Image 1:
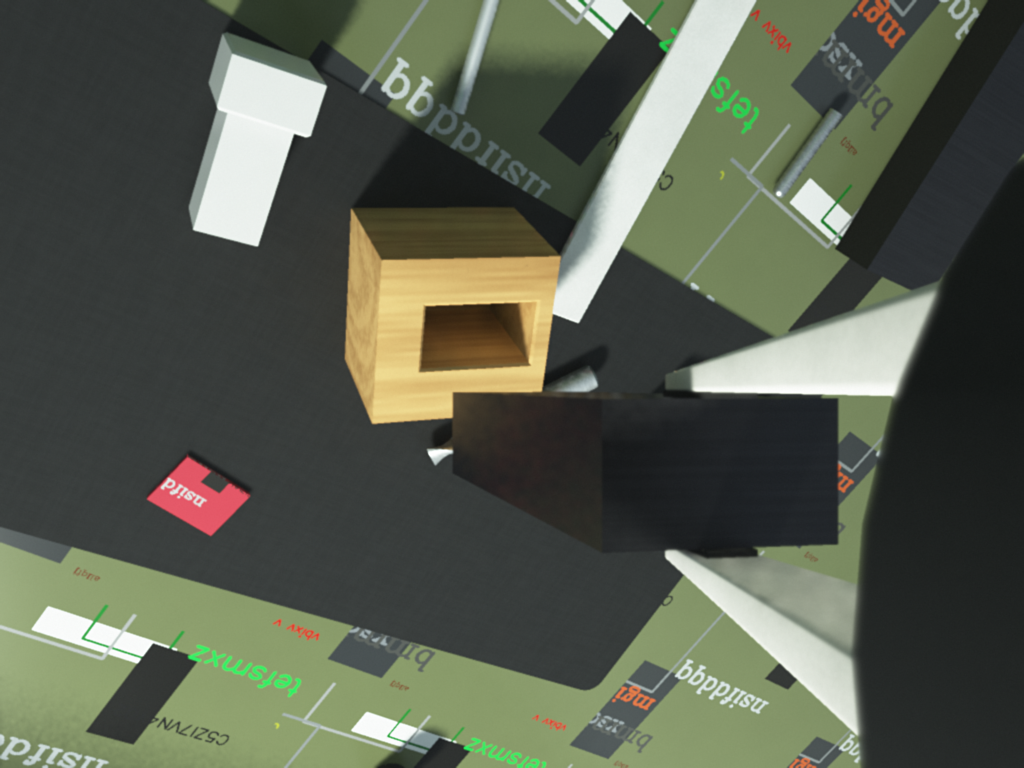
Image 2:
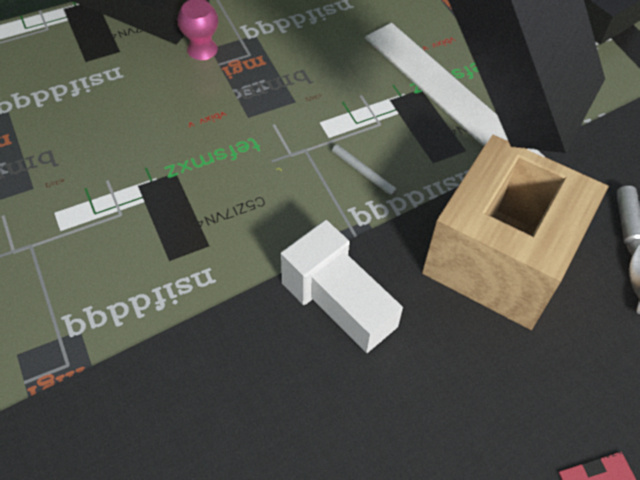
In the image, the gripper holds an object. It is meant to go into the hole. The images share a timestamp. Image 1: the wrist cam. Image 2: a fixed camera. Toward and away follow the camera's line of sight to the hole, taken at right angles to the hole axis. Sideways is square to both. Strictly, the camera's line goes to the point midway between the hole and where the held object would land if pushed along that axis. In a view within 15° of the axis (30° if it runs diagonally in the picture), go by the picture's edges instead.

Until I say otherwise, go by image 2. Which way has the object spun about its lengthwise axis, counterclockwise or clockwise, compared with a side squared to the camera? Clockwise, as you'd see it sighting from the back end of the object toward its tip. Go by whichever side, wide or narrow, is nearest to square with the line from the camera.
clockwise
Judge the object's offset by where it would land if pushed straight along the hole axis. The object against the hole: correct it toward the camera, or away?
away
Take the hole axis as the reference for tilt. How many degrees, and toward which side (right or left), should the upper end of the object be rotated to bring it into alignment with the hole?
29° to the right
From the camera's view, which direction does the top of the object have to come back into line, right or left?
Right
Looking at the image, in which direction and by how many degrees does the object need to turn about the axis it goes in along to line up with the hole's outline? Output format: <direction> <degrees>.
counterclockwise 2
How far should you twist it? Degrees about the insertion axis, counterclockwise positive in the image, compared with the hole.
+2
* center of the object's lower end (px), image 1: x=519, y=431
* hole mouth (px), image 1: x=479, y=336
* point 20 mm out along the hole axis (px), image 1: x=497, y=362
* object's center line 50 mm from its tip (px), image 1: x=562, y=440
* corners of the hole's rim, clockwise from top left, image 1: x=426, y=306, x=537, y=302, x=529, y=363, x=421, y=370
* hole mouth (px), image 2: x=525, y=194
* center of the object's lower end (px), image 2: x=557, y=113
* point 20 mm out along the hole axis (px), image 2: x=536, y=168
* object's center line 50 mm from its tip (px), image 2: x=524, y=16
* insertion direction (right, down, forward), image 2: [-0.02, 0.54, 0.84]
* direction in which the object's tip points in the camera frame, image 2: [0.46, 0.59, 0.66]
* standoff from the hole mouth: 65.1 mm
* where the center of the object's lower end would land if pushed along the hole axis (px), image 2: x=518, y=205
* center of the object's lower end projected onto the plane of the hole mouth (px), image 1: x=458, y=336
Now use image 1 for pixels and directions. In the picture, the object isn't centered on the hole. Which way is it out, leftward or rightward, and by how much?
Leftward, 6.3 mm
